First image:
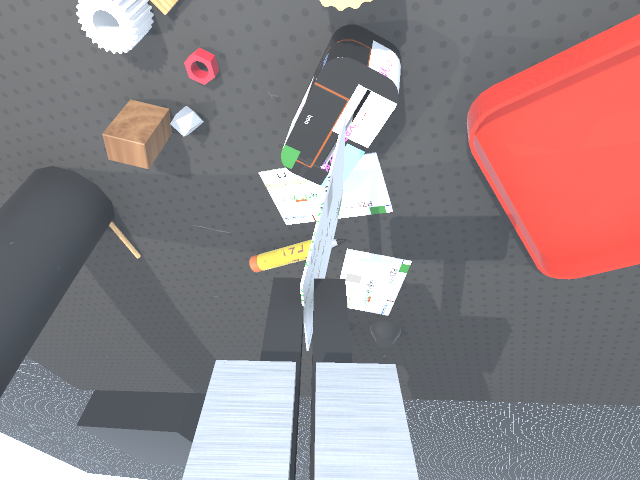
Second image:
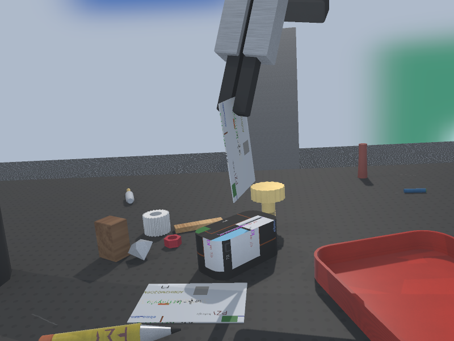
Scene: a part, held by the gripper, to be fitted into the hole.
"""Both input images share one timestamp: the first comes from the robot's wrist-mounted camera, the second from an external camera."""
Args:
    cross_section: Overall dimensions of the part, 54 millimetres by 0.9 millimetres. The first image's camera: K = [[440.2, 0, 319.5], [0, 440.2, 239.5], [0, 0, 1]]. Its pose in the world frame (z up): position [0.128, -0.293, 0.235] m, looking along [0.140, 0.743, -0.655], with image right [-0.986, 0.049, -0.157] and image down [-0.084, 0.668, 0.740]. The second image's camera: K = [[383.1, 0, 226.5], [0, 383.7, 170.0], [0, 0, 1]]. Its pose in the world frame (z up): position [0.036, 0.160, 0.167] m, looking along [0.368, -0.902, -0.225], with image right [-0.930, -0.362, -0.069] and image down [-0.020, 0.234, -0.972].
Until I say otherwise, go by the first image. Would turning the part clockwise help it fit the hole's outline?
Yes.
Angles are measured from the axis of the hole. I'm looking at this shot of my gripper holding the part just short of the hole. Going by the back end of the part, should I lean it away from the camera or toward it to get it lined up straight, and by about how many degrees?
Toward the camera, 6°
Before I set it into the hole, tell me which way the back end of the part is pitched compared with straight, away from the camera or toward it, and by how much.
Away from the camera by 6°
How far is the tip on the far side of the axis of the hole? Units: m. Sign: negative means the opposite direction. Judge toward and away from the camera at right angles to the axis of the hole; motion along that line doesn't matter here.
-0.0061
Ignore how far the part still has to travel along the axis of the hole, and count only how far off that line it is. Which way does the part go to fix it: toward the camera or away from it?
Away from the camera, 6.1 mm.
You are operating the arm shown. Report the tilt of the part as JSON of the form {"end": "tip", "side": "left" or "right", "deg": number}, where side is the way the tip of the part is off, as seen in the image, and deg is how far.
{"end": "tip", "side": "right", "deg": 2}
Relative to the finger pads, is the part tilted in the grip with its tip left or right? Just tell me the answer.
right
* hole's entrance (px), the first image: [344, 132]
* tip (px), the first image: [343, 160]
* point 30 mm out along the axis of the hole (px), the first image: [336, 167]
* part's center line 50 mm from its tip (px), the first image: [323, 244]
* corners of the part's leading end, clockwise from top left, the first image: [343, 117], [346, 117], [342, 196], [341, 196]
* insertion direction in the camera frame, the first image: [0.16, -0.74, 0.65]
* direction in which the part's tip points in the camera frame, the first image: [0.19, -0.80, 0.57]
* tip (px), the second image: [245, 191]
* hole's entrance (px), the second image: [241, 225]
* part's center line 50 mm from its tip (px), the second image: [237, 138]
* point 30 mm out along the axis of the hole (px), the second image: [239, 194]
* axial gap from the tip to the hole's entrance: 0.0312 m
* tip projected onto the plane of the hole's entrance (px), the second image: [247, 223]
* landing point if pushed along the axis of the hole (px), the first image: [350, 123]
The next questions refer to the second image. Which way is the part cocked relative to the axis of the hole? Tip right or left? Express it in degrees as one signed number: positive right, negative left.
4
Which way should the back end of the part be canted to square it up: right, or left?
It should be canted right.
